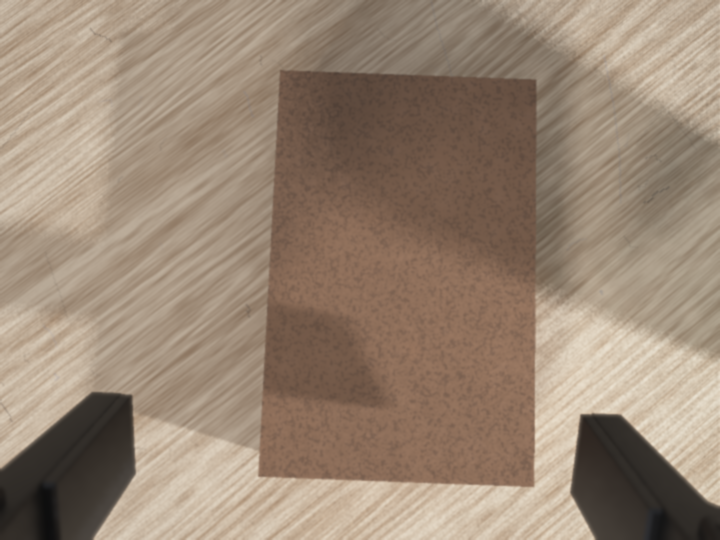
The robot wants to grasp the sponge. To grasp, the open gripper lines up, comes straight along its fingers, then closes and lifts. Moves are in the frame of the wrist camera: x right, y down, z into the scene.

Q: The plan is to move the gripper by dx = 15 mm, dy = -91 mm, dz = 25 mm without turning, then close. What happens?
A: The fingers miss it, and close on air.
